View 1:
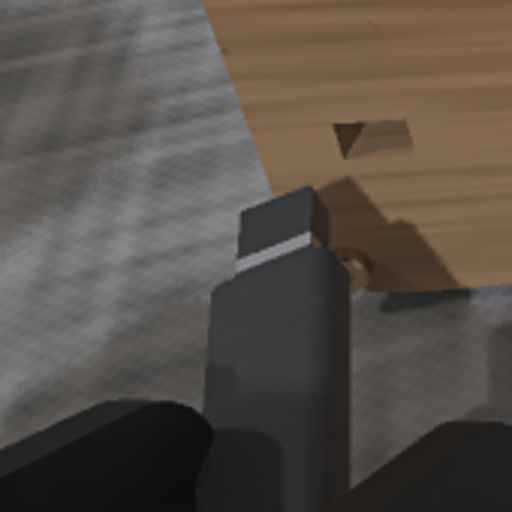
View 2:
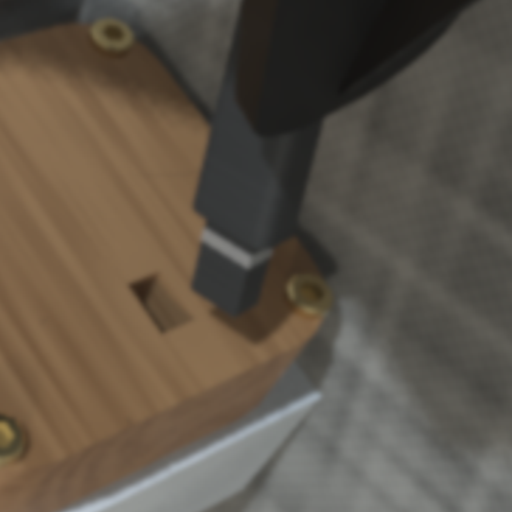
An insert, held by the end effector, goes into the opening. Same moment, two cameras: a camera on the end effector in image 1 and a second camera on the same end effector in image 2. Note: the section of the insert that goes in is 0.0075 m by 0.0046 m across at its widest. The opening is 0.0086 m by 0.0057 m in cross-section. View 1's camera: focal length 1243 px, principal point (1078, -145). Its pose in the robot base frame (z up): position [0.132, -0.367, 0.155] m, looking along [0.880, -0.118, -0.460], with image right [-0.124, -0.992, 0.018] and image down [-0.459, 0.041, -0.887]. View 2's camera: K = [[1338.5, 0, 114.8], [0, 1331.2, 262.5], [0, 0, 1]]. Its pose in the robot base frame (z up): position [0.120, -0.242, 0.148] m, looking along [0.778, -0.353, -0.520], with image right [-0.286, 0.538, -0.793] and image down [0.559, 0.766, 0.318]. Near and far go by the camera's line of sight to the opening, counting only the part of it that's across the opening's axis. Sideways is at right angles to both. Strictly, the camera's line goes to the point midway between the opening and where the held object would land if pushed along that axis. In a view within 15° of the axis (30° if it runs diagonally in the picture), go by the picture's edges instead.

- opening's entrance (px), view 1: (374, 140)
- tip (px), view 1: (285, 209)
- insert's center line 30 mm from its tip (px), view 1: (277, 423)
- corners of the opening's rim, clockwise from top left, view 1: (332, 124), (406, 119), (416, 155), (343, 160)
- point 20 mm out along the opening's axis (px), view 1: (306, 260)
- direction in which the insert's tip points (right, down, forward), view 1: [-0.45, -0.49, 0.75]
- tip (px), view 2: (223, 297)
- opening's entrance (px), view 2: (161, 302)
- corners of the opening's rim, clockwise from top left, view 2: (127, 284), (160, 270), (195, 319), (162, 334)
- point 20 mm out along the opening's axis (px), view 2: (212, 214)
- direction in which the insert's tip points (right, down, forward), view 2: [-0.15, 0.81, 0.57]
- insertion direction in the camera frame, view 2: [-0.29, 0.56, 0.78]
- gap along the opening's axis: 9.8 mm
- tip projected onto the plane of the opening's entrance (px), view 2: (197, 337)
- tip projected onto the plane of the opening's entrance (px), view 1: (320, 153)
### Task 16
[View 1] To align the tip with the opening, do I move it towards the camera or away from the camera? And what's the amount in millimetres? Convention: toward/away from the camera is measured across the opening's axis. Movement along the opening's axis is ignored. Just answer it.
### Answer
towards, 5.1 mm
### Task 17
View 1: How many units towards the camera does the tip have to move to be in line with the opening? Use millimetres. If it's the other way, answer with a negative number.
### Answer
+5.1
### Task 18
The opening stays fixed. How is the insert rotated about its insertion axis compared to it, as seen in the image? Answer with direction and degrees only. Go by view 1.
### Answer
counterclockwise 9 degrees
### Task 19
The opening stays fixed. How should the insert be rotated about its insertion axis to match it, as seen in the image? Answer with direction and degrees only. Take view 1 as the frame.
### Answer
clockwise 9 degrees
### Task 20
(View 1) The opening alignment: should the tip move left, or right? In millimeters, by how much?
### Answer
right, 4.6 mm
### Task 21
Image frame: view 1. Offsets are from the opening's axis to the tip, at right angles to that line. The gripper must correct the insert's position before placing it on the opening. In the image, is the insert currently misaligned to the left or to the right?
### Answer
To the left
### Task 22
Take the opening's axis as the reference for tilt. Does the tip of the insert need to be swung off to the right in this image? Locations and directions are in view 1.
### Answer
Yes.
